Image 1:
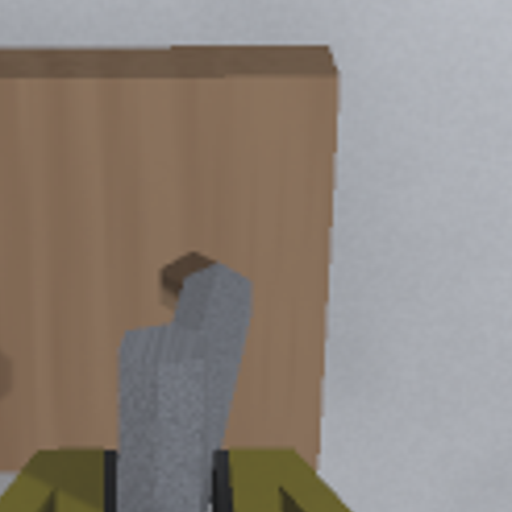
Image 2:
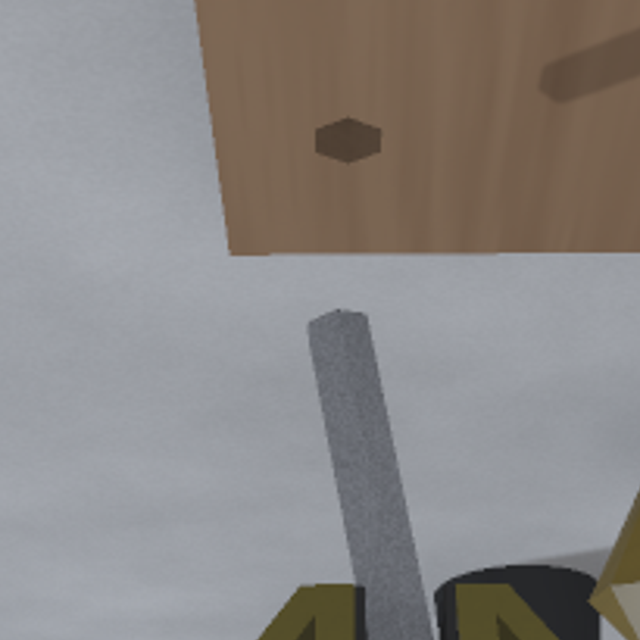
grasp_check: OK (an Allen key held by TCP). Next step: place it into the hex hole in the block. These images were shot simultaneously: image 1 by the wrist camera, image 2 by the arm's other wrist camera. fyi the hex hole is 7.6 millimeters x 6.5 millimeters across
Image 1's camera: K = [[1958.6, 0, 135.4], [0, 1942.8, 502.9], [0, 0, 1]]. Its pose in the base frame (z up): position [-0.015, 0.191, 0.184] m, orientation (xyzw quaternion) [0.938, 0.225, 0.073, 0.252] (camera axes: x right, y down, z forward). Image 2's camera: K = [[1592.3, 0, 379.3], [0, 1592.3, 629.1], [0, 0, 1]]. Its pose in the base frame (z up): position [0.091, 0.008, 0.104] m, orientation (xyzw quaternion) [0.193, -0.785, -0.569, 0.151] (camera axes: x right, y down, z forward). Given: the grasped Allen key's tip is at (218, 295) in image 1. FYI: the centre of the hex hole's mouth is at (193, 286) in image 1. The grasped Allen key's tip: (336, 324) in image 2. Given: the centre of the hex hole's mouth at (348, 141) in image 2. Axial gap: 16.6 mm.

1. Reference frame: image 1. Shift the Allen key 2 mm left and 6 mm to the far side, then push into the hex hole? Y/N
No. Tilt the Allen key's tail end 9.5° right, pivoting on its tip. Then make that move, and push it straight in.
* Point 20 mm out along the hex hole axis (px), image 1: (204, 378)
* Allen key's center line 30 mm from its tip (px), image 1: (176, 457)
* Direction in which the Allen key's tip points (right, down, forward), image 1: [0.14, -0.50, 0.85]
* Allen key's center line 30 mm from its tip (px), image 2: (393, 606)
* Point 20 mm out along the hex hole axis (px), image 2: (350, 322)
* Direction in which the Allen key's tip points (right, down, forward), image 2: [-0.18, -0.94, 0.30]
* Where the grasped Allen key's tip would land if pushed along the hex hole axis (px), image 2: (335, 179)
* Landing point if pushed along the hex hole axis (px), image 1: (208, 224)
